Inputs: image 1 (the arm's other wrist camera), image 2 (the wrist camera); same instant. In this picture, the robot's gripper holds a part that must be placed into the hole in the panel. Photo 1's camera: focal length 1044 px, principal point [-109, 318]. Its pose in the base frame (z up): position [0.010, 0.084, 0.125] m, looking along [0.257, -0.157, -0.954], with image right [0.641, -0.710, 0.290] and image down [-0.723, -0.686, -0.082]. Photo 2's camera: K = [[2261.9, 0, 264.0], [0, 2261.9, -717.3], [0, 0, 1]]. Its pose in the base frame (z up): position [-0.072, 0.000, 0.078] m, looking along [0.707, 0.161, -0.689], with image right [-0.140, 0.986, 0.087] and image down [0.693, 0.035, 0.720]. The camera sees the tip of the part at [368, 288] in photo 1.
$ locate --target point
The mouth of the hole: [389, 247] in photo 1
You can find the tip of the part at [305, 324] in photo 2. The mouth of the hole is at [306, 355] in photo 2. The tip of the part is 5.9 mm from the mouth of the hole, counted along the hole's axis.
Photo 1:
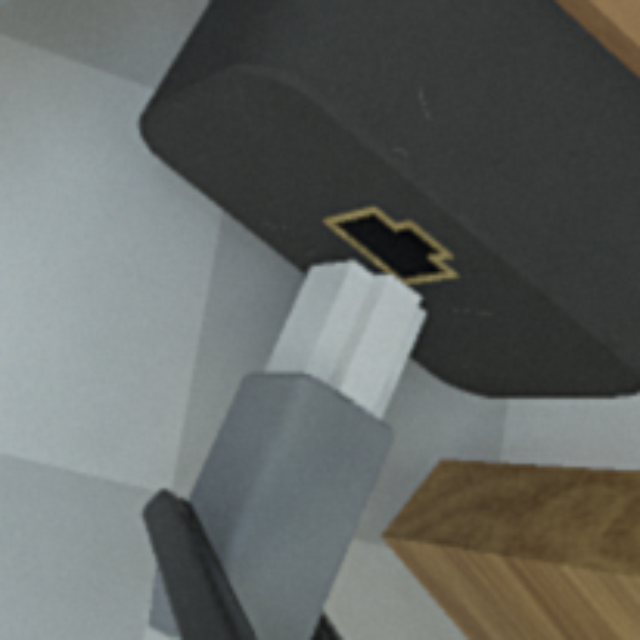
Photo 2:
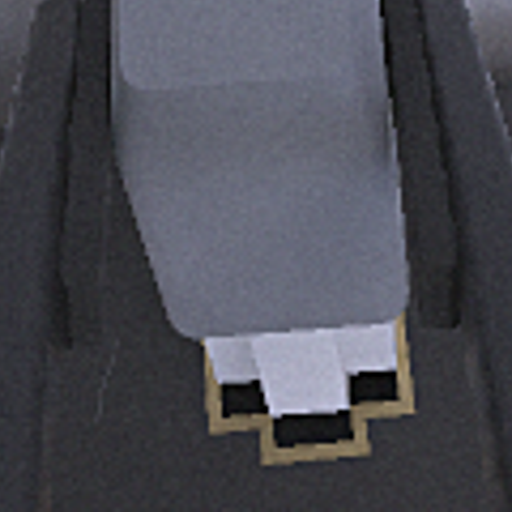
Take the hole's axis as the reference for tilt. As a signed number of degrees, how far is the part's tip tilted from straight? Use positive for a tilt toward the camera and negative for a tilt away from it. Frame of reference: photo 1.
+3°
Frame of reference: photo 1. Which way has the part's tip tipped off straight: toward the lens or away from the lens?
Toward the lens, by 3°.
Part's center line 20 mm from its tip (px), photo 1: [302, 440]
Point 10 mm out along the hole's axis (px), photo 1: [353, 317]
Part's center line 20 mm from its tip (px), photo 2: [278, 200]
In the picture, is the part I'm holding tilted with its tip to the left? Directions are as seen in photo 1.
Yes
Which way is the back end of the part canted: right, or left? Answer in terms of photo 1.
It's canted right.
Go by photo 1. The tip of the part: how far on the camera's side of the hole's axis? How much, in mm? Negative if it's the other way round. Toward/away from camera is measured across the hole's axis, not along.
0.0
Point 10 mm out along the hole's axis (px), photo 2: [305, 300]
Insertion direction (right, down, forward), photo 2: [0.01, 0.69, 0.72]
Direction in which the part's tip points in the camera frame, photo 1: [0.46, -0.86, 0.20]
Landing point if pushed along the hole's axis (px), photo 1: [389, 247]
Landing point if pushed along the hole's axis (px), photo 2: [305, 355]
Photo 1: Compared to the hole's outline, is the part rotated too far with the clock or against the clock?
with
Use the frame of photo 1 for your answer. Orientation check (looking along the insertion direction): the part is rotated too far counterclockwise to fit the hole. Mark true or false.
False
